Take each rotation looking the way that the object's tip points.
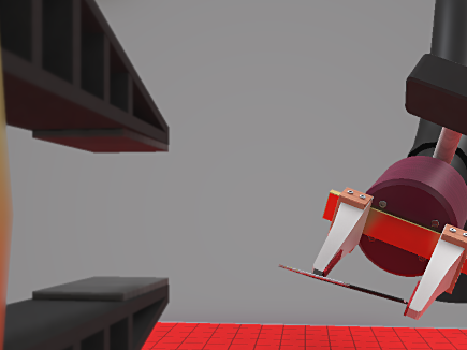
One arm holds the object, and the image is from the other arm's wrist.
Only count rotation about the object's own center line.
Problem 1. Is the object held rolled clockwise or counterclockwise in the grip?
clockwise
